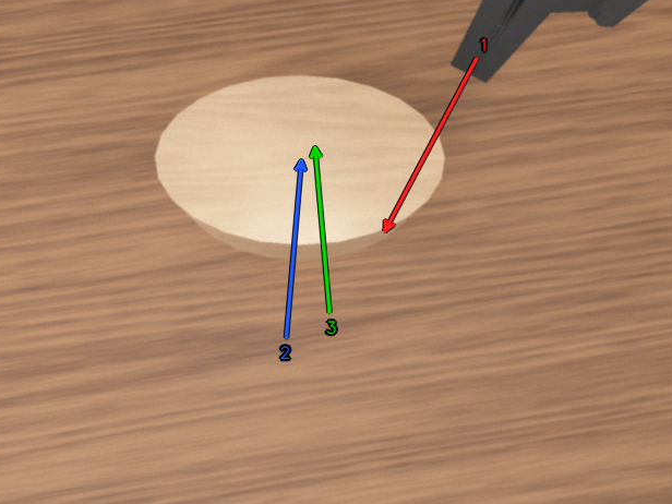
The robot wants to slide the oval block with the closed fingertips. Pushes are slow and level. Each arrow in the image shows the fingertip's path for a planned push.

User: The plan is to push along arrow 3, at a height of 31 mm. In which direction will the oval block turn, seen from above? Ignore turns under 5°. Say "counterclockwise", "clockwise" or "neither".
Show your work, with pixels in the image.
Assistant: The push goes from [329, 312] to [315, 147].
In the image, it goes mostly up.
The center of mass is at [299, 174]. Projected to the push's height, it's at [299, 166].
The push's line passes right of the center of mass.
Pushing up, right of the center of mass, turns it counterclockwise.
Answer: counterclockwise
